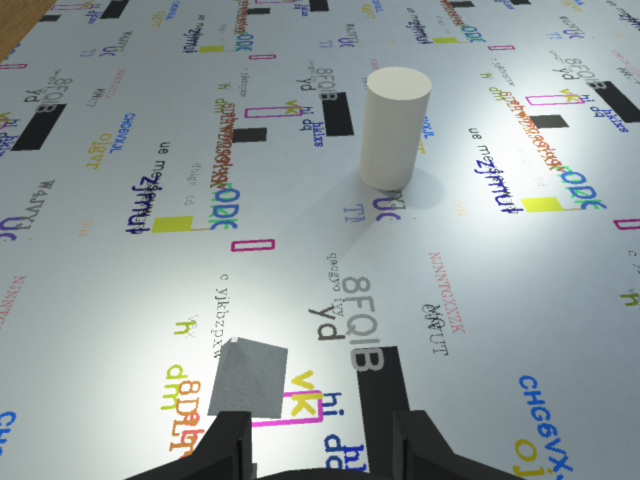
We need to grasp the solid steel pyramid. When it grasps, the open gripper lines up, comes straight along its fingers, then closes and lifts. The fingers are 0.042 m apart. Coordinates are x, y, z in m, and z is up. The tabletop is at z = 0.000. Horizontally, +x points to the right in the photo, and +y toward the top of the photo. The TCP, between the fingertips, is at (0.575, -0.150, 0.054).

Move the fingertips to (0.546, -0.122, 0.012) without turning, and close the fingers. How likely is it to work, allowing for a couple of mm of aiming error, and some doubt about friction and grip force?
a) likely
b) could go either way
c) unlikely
c

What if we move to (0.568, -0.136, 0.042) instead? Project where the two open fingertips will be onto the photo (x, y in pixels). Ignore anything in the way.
(241, 404) and (363, 404)

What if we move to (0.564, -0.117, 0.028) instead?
(244, 369) and (349, 369)

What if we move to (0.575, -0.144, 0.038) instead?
(260, 433) and (384, 433)
